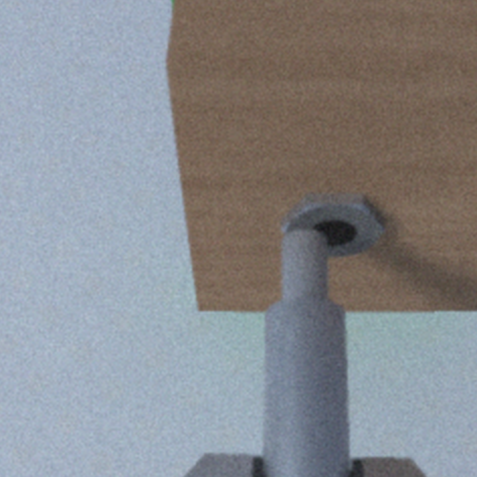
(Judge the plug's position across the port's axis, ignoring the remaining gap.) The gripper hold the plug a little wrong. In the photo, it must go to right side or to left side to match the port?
Right side
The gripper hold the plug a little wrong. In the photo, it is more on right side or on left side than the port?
Left side
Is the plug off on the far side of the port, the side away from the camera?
No
